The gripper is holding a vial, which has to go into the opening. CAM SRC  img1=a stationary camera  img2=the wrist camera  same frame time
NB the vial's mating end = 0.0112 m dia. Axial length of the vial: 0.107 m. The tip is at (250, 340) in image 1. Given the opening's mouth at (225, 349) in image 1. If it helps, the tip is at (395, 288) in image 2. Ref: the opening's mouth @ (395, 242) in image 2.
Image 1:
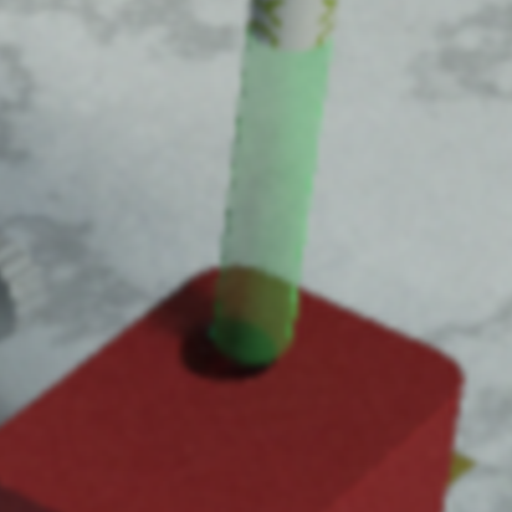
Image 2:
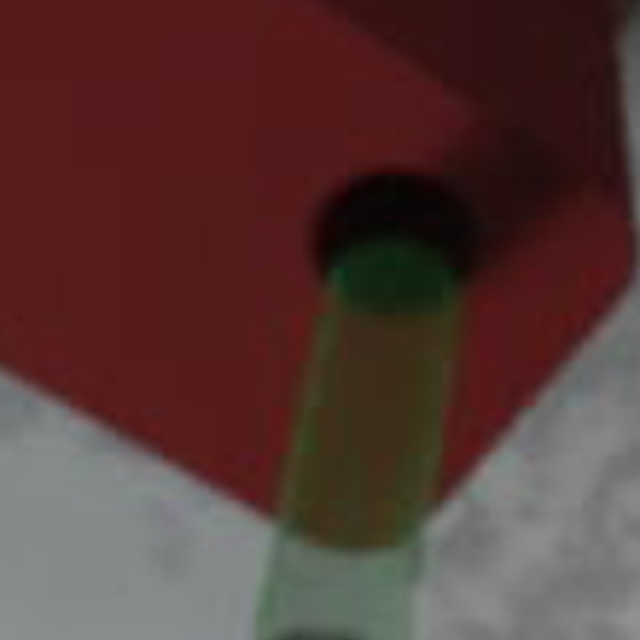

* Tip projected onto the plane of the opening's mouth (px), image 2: (396, 278)
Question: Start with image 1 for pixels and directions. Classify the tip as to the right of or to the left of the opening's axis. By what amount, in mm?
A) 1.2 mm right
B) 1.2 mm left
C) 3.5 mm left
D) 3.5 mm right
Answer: D
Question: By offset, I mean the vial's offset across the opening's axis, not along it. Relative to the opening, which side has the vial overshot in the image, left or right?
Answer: Right
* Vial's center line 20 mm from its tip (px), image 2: (371, 420)
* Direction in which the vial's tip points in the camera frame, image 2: [0.07, -0.65, 0.76]
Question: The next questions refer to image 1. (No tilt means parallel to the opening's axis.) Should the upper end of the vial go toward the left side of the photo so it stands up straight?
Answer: Yes
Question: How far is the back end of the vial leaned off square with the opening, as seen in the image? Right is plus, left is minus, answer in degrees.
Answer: 2°
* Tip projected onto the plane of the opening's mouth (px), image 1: (250, 350)
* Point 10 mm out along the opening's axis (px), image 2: (391, 301)
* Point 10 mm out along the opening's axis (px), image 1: (229, 293)
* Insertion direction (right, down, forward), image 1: [0.02, 0.68, 0.73]
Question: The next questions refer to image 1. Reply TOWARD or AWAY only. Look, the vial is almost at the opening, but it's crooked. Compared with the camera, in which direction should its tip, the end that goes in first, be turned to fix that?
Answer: TOWARD
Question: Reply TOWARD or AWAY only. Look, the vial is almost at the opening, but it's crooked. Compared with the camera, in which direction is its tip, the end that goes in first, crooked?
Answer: AWAY
